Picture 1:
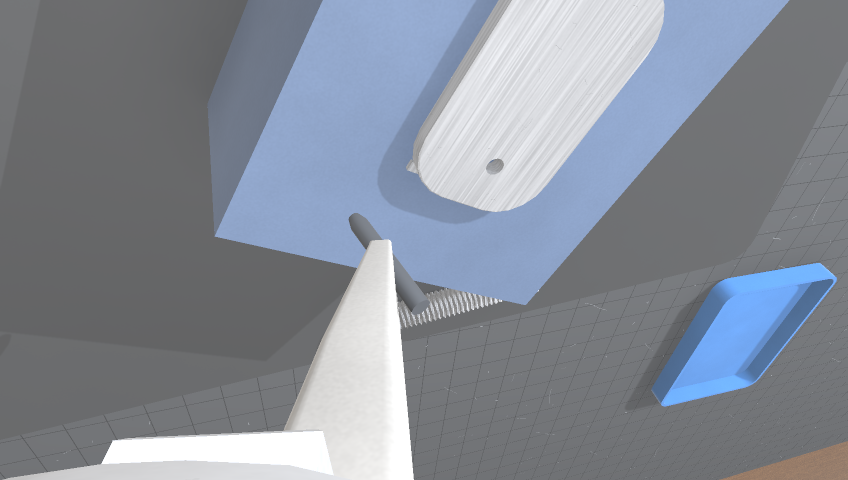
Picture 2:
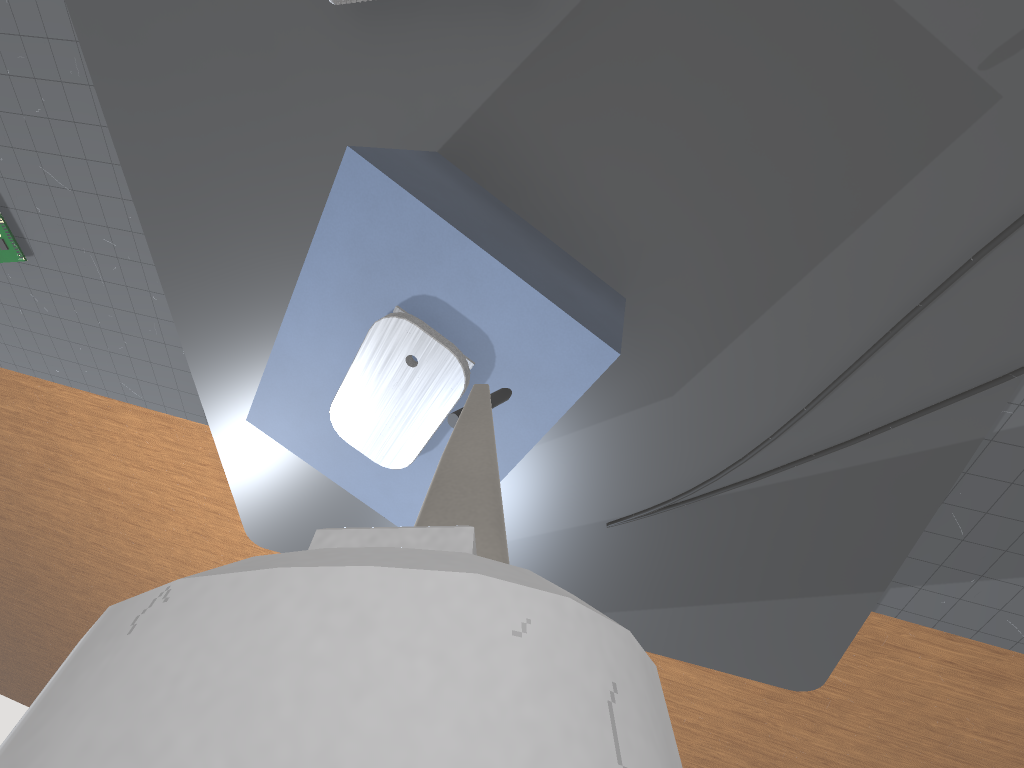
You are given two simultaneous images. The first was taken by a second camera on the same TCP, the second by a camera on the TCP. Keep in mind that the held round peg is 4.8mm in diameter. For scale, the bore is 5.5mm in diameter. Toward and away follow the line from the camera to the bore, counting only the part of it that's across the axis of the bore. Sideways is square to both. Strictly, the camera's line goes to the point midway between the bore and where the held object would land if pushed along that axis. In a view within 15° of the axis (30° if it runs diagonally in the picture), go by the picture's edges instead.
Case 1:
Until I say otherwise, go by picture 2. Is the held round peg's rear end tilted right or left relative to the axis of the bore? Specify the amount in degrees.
left, 18°

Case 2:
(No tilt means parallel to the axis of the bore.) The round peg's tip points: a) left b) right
b

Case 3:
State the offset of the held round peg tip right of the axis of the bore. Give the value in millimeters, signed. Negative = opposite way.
35.3
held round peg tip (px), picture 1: [353, 217]
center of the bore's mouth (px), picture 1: [495, 166]
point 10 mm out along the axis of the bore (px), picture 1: [508, 187]
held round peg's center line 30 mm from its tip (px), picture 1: [416, 301]
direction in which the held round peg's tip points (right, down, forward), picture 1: [-0.54, -0.66, 0.52]
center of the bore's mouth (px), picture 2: [411, 361]
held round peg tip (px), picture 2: [508, 392]
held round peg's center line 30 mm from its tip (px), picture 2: [457, 418]
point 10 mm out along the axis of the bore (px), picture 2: [399, 371]
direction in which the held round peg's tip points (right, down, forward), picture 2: [0.51, -0.25, 0.83]
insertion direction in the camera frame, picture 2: [0.25, -0.44, 0.86]
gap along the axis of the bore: 11.2 mm
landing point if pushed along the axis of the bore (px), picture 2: [516, 379]
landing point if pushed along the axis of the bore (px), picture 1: [345, 191]
